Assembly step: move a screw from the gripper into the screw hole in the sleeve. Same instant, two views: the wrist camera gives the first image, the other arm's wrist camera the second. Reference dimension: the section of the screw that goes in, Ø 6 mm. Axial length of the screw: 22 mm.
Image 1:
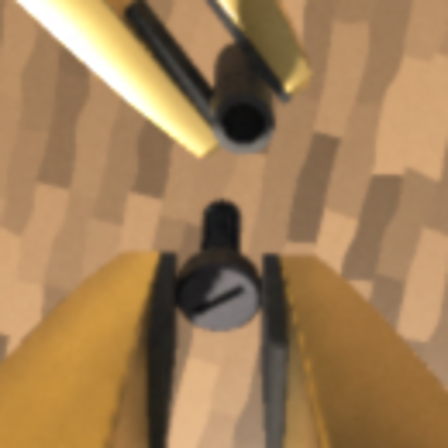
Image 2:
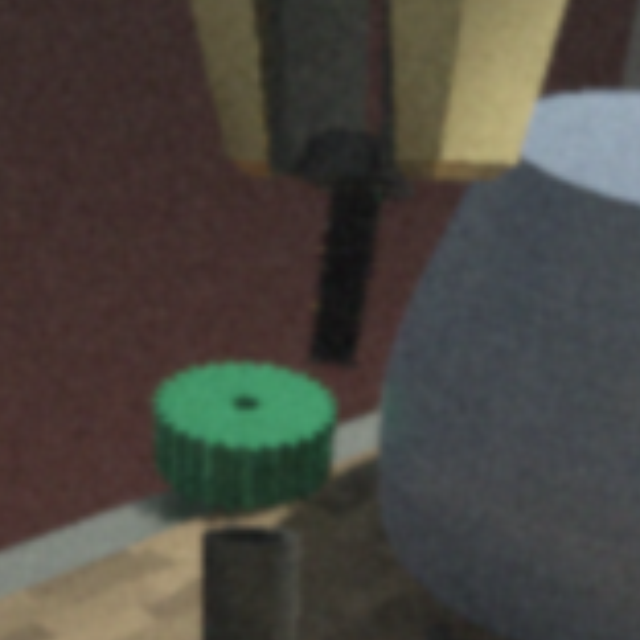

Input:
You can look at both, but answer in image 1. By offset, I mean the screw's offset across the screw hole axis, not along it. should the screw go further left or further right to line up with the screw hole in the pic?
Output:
further right
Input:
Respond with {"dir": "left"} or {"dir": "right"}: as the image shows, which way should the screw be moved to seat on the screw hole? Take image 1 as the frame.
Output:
{"dir": "right"}
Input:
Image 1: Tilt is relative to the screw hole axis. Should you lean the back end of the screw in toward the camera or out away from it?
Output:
toward
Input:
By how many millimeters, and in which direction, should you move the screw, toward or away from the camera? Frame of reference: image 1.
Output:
8.9 mm toward the camera
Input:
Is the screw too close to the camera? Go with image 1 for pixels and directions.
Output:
No.
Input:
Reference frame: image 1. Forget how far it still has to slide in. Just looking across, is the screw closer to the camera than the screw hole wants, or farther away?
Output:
farther away
